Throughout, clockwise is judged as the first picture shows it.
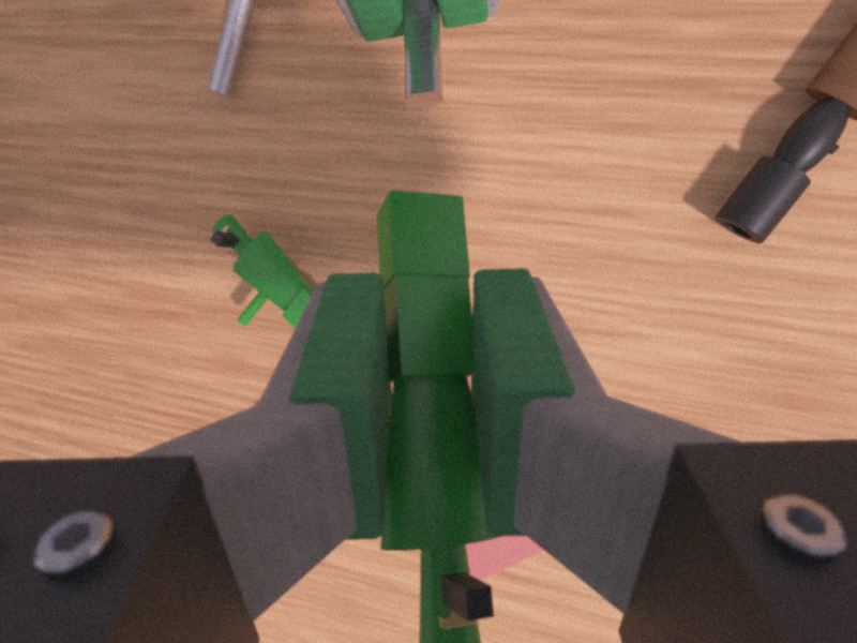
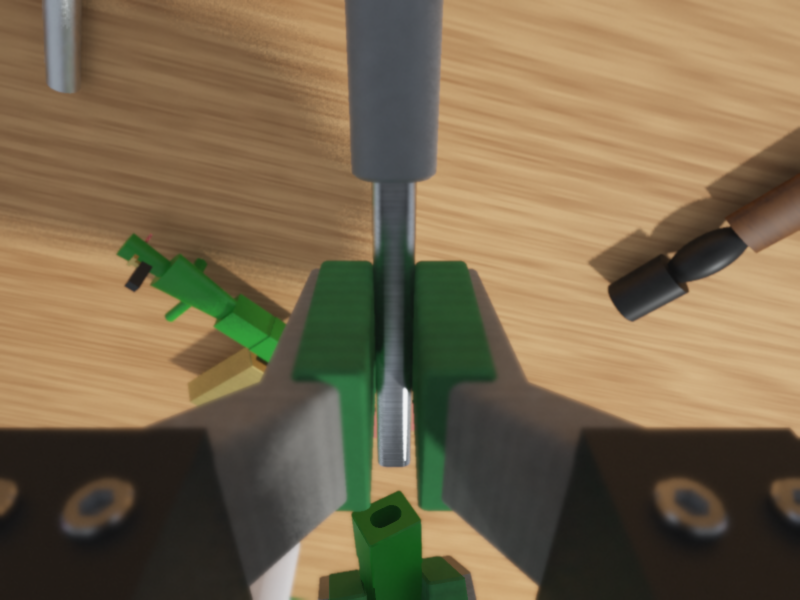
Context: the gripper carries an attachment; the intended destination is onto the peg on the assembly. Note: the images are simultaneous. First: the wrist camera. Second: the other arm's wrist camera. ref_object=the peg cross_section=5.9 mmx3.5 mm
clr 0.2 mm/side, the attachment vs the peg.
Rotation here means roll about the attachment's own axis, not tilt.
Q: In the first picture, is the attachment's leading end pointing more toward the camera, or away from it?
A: away
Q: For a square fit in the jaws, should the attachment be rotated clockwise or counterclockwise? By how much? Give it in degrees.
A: counterclockwise, 18°
